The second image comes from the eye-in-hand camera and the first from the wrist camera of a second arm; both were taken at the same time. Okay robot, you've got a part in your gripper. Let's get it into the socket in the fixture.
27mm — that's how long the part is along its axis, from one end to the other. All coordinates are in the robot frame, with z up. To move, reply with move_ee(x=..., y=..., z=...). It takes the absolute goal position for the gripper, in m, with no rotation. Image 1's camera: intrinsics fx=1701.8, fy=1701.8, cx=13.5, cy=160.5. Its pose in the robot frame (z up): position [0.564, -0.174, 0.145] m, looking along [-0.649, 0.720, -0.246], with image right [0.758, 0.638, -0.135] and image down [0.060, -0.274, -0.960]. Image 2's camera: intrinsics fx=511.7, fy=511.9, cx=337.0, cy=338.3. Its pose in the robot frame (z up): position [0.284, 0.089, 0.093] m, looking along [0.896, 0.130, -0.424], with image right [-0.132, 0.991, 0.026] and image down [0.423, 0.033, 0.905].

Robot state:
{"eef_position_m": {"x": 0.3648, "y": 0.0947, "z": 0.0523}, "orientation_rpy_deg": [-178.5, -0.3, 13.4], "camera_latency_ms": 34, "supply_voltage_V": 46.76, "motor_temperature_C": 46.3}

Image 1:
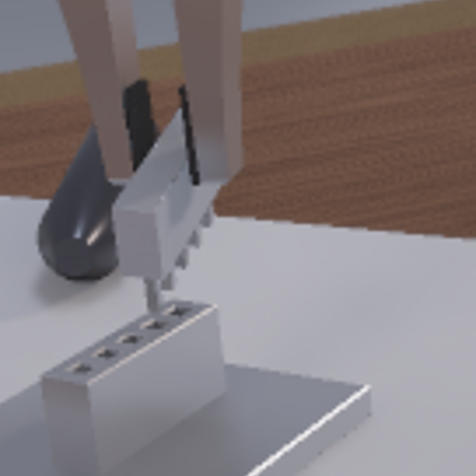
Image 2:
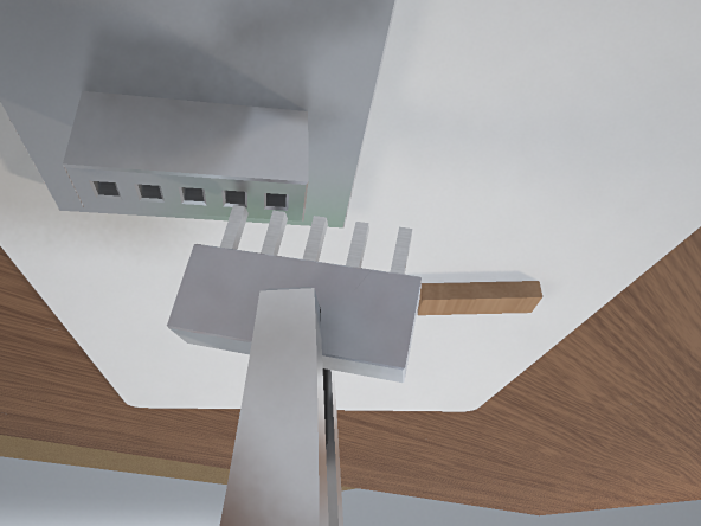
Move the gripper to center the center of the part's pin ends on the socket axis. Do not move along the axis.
move_ee(x=0.3685, y=0.0703, z=0.0523)
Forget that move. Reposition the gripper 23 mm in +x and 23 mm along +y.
move_ee(x=0.3878, y=0.1177, z=0.0523)
